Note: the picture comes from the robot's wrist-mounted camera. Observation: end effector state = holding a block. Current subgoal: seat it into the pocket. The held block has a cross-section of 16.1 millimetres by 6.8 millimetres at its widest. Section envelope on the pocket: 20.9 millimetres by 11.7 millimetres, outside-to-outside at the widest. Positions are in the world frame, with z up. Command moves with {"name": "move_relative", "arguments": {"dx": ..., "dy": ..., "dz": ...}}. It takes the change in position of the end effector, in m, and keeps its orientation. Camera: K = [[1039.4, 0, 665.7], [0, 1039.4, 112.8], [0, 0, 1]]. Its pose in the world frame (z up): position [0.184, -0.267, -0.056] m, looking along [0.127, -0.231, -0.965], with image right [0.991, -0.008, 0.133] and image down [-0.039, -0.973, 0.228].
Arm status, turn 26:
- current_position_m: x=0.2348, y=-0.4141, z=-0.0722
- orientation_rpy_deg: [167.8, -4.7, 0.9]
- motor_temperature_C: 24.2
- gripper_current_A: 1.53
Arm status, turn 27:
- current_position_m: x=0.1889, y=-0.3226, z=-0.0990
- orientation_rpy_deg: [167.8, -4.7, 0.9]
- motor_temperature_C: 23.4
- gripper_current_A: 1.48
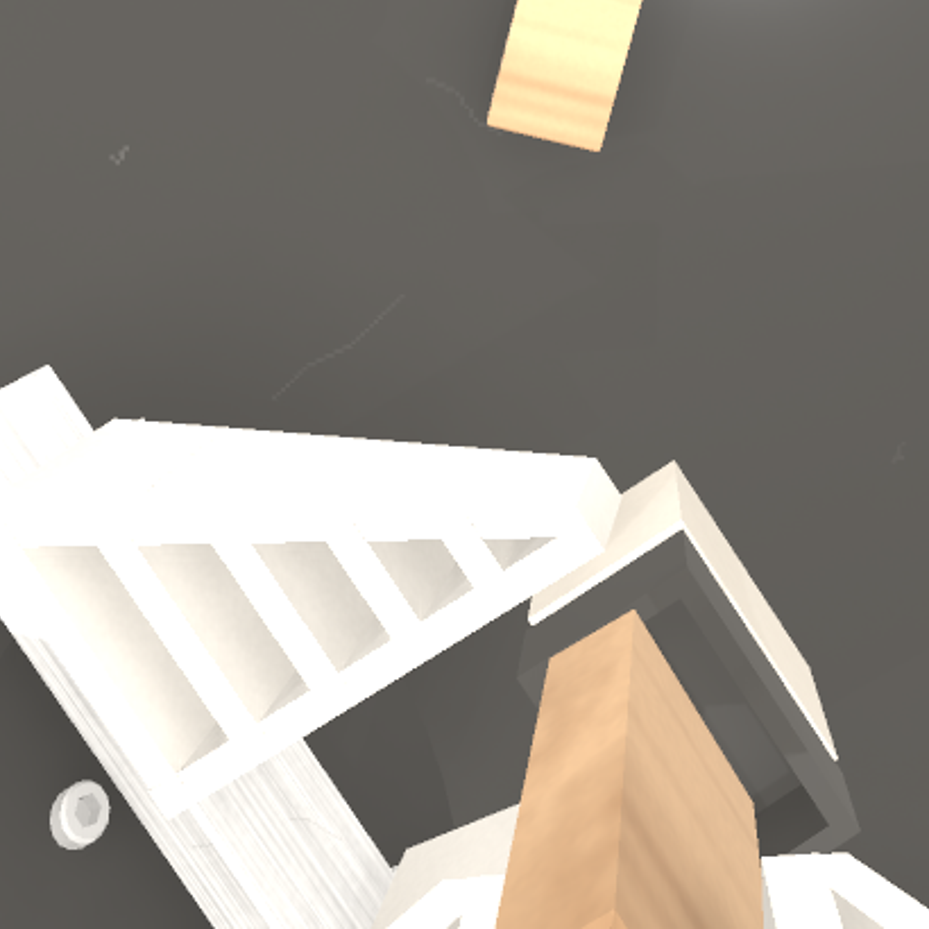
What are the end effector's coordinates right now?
x=0.1889, y=-0.3226, z=-0.0990
